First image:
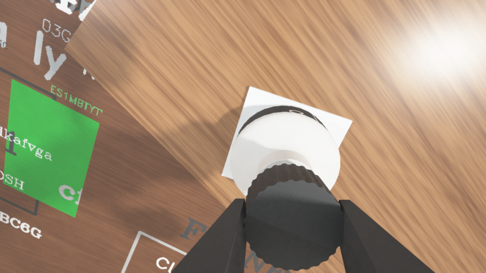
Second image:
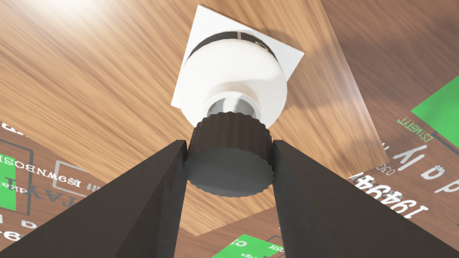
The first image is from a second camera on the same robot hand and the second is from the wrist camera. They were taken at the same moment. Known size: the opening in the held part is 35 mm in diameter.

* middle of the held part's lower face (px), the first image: (286, 202)
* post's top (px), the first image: (285, 186)
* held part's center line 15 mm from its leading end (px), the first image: (291, 219)
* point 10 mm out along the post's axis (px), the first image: (286, 197)
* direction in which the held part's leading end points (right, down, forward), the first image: [0.06, -0.19, 0.98]
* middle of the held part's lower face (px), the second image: (231, 141)
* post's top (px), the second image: (231, 119)
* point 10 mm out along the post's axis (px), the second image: (231, 129)
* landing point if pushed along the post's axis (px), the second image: (231, 122)
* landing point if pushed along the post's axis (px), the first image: (284, 183)
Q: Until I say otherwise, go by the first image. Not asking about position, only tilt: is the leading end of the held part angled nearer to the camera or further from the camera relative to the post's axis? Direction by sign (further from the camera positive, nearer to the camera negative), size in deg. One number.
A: 8
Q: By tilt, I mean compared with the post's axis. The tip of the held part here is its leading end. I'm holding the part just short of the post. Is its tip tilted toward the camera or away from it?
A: Away from the camera.
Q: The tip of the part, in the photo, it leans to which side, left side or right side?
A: left
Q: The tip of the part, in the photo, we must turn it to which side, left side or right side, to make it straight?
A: right
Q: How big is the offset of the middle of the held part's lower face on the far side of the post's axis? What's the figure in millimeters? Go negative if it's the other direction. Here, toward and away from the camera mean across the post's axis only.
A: -2.0
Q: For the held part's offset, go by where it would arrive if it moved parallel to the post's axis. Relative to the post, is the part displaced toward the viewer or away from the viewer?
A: Toward the viewer
